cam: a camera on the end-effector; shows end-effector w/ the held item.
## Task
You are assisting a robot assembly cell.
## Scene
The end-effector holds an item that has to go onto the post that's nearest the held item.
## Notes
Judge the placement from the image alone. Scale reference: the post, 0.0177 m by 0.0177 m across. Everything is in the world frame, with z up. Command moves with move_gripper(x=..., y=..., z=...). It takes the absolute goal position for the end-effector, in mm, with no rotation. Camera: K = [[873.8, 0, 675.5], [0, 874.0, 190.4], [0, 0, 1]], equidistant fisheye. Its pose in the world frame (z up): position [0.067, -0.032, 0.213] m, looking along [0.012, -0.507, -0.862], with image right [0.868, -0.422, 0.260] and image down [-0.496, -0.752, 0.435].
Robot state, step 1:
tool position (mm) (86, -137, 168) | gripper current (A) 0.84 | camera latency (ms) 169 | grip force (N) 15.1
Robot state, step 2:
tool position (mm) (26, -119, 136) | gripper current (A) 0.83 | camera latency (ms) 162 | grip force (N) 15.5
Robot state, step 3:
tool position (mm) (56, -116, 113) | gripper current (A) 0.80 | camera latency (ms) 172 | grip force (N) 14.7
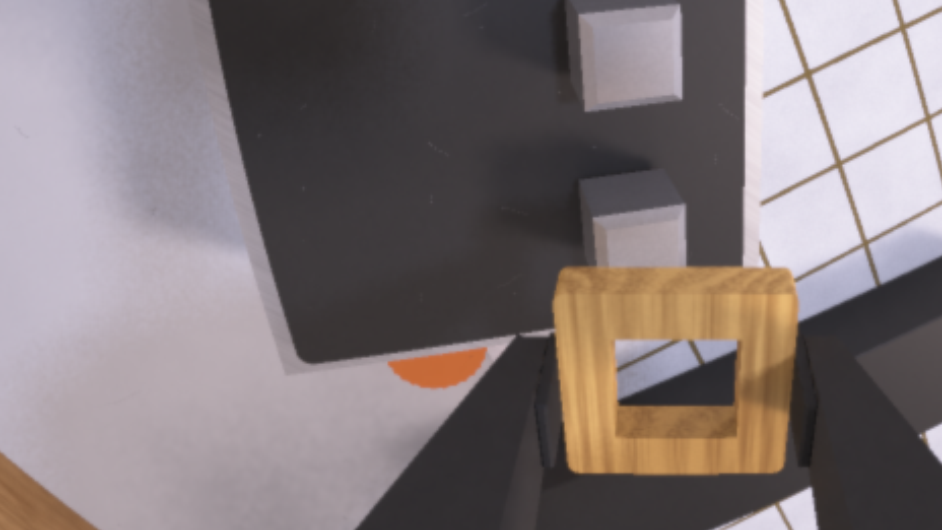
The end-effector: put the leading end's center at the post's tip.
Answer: move_gripper(x=58, y=-121, z=76)
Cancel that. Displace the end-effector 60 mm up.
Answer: move_gripper(x=56, y=-116, z=173)
